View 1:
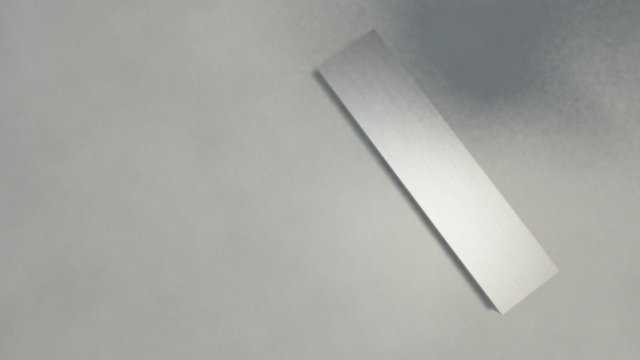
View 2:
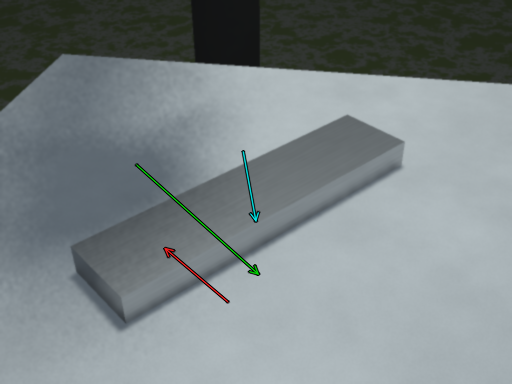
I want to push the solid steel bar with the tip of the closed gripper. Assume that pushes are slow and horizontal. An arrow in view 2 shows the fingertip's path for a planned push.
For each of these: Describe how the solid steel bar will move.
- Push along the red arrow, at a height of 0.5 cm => It slides, and turns clockwise by about 20° (seen from above).
